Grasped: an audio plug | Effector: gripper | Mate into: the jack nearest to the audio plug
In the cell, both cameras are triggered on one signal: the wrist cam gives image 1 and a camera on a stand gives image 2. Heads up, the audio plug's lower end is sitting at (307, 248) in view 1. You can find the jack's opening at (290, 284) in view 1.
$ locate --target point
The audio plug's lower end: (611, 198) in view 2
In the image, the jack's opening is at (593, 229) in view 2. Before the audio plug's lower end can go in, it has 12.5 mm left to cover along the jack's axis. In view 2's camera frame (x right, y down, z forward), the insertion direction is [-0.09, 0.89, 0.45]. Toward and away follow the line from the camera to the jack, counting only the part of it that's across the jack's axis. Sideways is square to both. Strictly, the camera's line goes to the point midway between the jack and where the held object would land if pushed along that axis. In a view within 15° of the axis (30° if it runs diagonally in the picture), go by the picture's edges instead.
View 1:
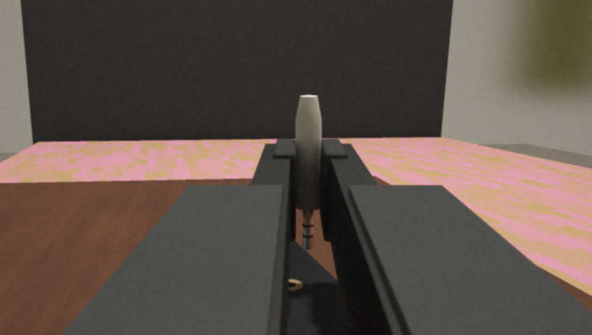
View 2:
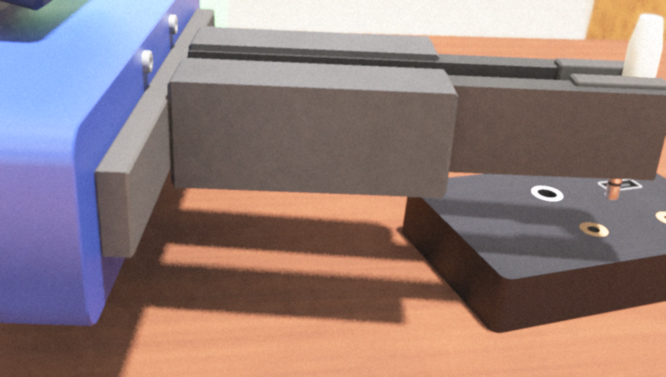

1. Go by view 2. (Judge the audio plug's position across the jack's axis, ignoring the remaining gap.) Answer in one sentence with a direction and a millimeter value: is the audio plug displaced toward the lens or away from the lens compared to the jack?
It is displaced 4.6 mm toward the lens.

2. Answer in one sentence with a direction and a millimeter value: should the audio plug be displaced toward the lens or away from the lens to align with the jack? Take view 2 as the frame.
It should be displaced 4.6 mm away from the lens.

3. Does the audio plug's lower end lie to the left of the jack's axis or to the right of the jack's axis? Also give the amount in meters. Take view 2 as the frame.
0.0021 m right

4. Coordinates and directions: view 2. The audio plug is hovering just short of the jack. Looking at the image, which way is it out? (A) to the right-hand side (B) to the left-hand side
A

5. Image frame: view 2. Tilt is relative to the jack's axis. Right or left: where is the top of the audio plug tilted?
left

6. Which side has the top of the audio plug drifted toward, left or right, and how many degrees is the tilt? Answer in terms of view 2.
Left, 2.9°

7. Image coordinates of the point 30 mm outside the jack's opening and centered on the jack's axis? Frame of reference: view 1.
(293, 195)

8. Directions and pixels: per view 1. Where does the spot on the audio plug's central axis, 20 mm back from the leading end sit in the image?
(308, 188)

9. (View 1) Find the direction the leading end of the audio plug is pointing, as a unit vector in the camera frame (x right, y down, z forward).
[0.00, 0.97, 0.23]

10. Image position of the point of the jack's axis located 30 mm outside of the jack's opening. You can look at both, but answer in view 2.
(621, 130)

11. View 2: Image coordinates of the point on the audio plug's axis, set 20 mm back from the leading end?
(626, 128)

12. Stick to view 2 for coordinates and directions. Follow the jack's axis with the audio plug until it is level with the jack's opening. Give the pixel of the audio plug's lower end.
(599, 238)

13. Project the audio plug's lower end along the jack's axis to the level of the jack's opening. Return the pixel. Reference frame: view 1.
(306, 285)

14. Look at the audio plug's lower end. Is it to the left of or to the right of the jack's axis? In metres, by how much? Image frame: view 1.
0.0051 m right

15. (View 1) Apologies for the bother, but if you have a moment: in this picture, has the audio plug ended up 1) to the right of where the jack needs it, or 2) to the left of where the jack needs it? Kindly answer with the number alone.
1
